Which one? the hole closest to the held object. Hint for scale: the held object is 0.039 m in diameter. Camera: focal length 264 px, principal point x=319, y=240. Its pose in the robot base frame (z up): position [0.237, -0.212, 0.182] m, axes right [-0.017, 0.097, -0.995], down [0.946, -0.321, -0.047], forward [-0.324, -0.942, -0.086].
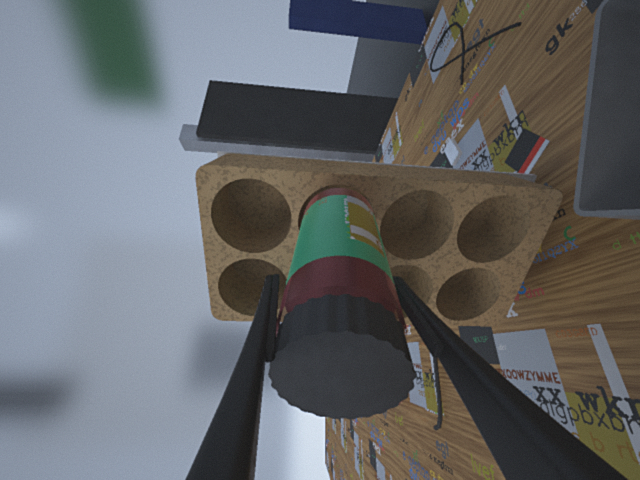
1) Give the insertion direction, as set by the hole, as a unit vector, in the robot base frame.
[-0.69, -0.72, 0.00]

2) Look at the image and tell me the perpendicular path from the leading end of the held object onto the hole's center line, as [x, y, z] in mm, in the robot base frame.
[4.3, -4.2, -0.9]

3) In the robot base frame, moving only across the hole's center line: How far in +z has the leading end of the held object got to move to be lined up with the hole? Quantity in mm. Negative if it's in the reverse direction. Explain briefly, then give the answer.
Move right ≈ -1.5 mm, along [-0.29, 0.28, -0.92]
Move away from the camera ≈ 5.9 mm, along [0.66, -0.64, -0.40]
z: -1.5 × -0.92 + 5.9 × -0.4 = -1.0 mm
Final answer: -1.0

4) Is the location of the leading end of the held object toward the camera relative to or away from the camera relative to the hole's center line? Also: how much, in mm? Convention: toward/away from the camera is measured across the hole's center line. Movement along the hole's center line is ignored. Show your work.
Leading end at x=338, y=220, hole at x=336, y=222
Gap along the axis ≈ 11.7 mm
Pushed straight in, it lands at x=336, y=213
Its miss has a component of 9.1 px toward the camera
Scale that way ≈ 1.55 px/mm
Offset = 9.1 / 1.55 = 5.9 mm
Final answer: Toward, 5.9 mm

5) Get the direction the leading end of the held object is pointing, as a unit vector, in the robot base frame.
[-0.76, -0.64, -0.11]

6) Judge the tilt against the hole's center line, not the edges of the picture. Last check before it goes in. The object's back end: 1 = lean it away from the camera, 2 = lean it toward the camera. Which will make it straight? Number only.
2

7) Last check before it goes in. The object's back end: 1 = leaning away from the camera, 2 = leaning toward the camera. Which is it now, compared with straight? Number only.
1

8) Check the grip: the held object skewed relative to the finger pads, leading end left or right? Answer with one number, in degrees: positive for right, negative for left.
9

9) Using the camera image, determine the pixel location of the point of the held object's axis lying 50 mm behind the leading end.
x=339, y=275

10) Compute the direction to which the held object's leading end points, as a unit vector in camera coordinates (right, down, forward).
[0.06, -0.50, 0.86]

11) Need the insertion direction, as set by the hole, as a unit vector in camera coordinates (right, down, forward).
[-0.06, -0.43, 0.90]
